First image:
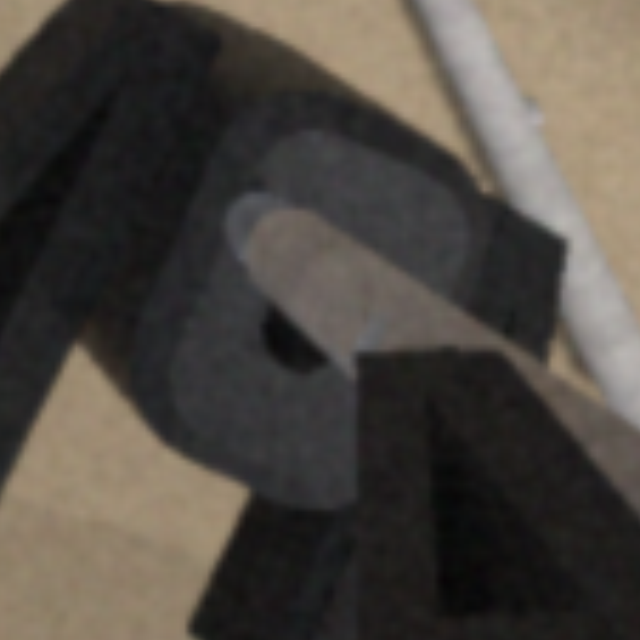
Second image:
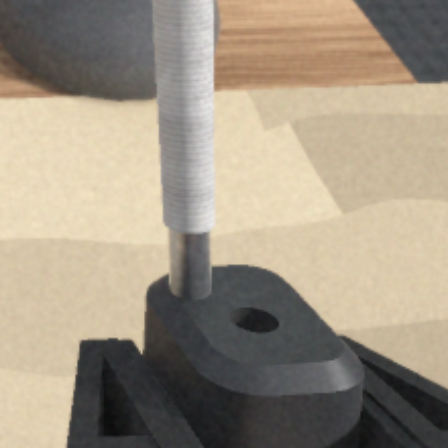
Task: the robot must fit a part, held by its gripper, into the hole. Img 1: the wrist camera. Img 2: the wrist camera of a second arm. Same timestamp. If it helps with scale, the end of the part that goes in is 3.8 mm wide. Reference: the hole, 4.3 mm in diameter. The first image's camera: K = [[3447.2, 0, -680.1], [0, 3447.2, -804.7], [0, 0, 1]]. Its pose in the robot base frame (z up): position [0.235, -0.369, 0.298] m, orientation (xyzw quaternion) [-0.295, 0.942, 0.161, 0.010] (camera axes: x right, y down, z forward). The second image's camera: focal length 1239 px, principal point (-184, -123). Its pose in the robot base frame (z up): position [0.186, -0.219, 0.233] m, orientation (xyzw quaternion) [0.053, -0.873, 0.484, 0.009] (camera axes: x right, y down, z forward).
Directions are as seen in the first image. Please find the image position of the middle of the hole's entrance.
(303, 330)
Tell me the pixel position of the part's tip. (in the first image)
(260, 229)
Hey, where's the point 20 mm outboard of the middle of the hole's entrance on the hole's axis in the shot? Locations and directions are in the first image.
(434, 452)
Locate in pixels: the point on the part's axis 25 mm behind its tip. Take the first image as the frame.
(392, 336)
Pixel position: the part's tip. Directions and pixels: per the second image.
(190, 290)
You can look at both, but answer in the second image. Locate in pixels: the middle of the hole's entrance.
(253, 319)
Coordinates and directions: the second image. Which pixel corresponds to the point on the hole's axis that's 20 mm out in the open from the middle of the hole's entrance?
(269, 112)
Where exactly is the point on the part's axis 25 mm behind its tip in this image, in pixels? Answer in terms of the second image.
(183, 33)
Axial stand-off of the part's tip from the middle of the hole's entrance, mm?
1 mm
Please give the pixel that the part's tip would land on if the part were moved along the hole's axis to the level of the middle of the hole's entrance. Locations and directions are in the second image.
(190, 300)
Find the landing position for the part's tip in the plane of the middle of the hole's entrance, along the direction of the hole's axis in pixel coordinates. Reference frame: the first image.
(255, 224)
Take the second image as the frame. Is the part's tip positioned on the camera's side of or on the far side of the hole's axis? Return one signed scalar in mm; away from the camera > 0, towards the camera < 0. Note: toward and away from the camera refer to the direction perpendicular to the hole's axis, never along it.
2
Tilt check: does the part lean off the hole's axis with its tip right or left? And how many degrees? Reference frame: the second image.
Right, 5°
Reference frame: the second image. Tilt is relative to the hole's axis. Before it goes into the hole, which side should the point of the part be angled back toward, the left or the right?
It should be angled back toward the left.
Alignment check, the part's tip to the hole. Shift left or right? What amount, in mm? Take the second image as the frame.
Right, 6 mm
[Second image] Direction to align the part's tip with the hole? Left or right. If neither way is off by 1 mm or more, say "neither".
Right
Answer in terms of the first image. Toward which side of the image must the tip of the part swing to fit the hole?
Left
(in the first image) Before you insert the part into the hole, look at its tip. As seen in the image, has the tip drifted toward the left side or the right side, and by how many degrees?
The right side, 3 degrees
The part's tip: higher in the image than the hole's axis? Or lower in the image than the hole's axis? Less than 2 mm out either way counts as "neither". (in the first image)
Higher
